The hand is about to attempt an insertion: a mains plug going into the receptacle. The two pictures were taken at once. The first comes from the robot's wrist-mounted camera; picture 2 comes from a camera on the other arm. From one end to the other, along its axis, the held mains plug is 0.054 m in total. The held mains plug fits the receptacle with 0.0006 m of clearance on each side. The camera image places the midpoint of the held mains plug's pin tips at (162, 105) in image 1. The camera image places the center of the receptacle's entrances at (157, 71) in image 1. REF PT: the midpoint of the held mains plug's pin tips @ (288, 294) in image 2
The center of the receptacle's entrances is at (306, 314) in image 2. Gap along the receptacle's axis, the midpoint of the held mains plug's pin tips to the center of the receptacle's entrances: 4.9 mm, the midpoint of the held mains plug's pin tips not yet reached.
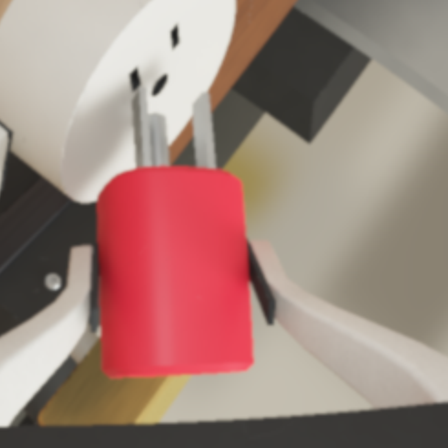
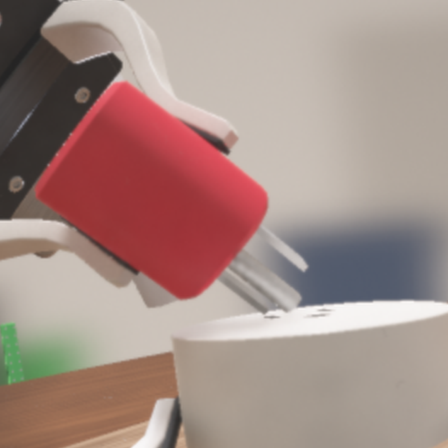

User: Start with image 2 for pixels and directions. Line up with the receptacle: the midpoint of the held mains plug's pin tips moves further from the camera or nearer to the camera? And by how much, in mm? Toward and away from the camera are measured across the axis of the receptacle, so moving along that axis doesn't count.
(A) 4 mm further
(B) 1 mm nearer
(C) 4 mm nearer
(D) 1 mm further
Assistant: A
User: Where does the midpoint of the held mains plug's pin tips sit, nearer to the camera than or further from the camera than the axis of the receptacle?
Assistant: nearer
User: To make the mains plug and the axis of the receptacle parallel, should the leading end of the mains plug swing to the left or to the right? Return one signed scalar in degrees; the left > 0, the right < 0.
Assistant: 41.0
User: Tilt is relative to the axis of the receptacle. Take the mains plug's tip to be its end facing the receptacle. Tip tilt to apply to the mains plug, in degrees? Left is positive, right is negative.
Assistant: +41.0°
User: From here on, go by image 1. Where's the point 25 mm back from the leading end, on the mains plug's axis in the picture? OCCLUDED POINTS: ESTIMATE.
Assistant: (170, 223)
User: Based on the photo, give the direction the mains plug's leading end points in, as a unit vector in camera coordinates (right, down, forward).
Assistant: [-0.02, -0.98, 0.20]
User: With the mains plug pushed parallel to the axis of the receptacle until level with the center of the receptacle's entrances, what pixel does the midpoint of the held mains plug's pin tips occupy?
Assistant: (144, 92)
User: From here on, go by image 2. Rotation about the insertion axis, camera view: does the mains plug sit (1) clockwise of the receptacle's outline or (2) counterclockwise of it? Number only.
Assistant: 1
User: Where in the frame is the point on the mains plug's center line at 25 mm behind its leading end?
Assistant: (195, 222)
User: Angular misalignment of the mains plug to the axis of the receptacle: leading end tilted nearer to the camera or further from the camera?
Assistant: further
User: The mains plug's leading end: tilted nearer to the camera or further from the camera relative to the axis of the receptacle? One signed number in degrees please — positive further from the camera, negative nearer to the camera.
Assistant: 26.8
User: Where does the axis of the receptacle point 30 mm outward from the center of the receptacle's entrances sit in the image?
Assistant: (291, 176)
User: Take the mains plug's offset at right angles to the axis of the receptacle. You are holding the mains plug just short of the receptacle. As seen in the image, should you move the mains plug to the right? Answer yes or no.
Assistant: Yes
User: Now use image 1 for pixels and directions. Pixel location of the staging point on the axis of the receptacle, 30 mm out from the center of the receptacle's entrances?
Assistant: (276, 152)
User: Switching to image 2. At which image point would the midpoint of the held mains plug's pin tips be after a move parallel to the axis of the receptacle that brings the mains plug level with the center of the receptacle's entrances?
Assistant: (290, 317)
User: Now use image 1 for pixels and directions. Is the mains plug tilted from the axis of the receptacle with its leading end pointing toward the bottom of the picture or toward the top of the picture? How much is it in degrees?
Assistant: 45.7 degrees up
